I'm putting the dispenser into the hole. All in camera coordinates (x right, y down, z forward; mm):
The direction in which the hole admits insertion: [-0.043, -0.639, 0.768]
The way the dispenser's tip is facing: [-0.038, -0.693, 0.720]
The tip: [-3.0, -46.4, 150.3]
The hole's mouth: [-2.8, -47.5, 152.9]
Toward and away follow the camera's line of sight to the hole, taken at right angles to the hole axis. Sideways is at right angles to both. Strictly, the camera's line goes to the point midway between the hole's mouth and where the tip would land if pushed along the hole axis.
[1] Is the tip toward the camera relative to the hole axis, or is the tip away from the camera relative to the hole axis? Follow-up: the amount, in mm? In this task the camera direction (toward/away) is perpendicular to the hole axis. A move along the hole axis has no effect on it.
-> Toward, 0.8 mm
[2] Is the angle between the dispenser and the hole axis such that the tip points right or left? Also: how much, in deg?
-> Right, 0.5°
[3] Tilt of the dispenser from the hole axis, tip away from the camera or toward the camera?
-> Toward
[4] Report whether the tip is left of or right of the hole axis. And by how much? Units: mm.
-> Left, 0.2 mm
